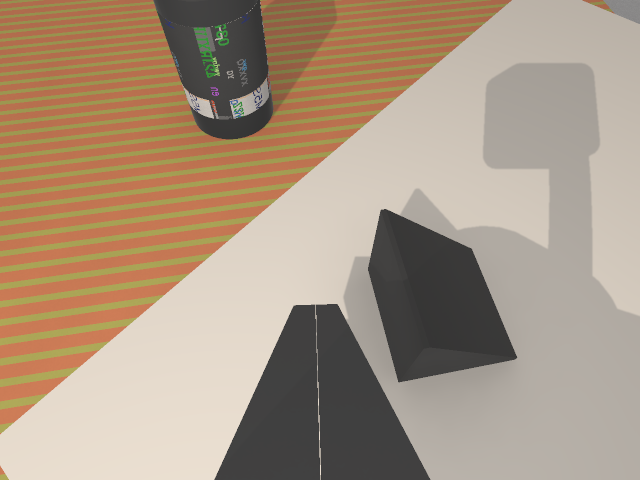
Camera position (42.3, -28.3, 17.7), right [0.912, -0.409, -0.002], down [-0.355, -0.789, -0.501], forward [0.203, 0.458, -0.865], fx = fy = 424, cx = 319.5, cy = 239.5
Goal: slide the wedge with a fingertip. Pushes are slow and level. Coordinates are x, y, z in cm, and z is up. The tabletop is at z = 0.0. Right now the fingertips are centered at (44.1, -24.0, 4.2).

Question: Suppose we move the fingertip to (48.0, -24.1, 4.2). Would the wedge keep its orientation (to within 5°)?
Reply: Yes
